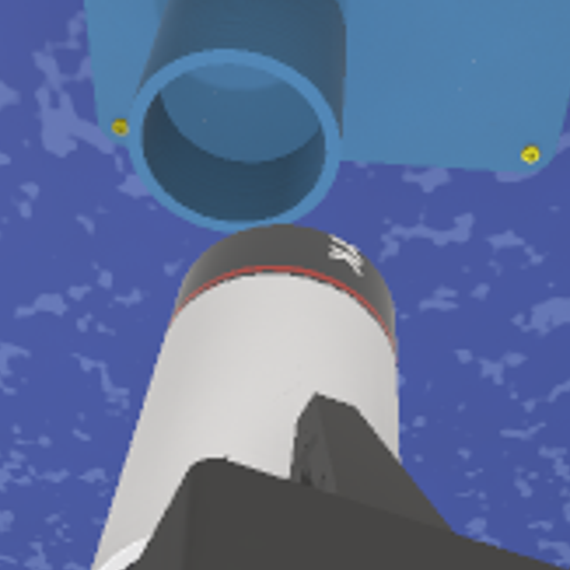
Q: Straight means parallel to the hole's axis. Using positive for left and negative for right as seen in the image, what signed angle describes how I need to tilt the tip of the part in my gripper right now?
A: 2°
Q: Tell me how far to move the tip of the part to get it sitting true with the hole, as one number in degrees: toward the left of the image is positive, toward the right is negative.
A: 2°
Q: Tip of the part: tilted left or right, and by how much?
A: Right by 2°
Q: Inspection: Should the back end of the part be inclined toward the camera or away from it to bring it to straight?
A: The back end should be inclined 10° away from the camera.
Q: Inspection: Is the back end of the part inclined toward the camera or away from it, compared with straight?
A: The back end is inclined 10° toward the camera.
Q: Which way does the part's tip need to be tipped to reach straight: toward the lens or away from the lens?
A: Toward the lens, by 10°.
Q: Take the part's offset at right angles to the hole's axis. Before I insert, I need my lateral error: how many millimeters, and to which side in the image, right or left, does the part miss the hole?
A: 12.6 mm, right
